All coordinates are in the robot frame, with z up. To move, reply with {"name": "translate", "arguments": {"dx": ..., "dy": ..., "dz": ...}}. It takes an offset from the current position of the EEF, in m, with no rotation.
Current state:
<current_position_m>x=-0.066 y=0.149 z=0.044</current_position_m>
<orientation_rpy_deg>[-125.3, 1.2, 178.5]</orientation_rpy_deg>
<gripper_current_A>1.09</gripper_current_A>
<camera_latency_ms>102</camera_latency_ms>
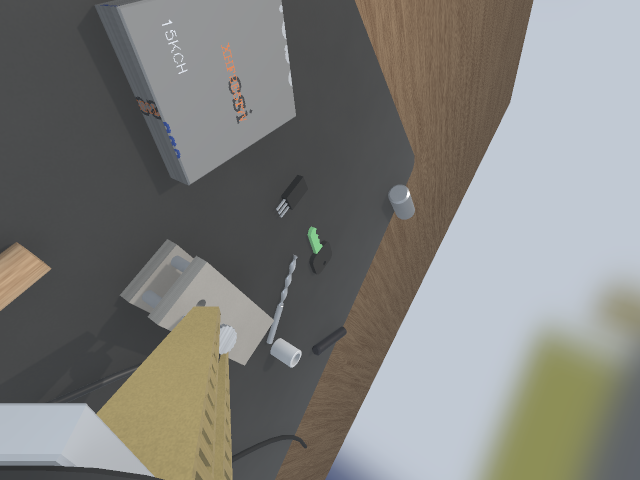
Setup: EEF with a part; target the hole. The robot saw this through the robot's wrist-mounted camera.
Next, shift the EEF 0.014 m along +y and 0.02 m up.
{"name": "translate", "arguments": {"dx": 0.000, "dy": 0.014, "dz": 0.020}}
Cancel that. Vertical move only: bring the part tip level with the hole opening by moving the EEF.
{"name": "translate", "arguments": {"dx": 0.000, "dy": 0.000, "dz": -0.001}}
